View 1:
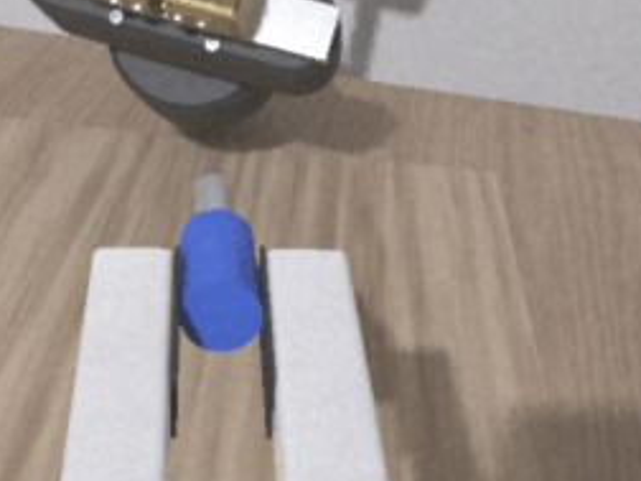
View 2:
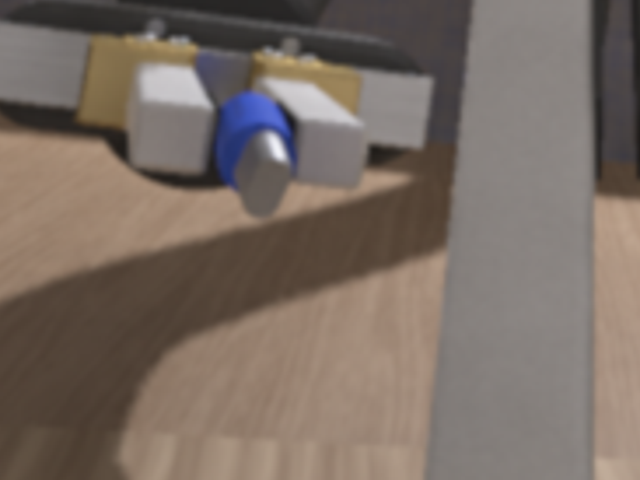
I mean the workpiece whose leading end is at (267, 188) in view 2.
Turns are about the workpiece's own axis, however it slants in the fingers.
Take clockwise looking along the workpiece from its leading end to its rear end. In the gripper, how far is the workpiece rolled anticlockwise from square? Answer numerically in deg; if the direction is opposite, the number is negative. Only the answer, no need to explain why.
-15
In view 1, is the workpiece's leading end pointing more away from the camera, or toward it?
away
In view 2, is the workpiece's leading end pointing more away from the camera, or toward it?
toward
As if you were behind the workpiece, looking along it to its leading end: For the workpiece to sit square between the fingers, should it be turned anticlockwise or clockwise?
clockwise
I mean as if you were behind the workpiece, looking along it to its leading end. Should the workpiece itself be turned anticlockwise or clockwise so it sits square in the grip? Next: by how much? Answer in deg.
clockwise, 15°
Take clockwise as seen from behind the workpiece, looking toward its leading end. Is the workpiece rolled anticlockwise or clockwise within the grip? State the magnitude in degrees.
anticlockwise, 15°
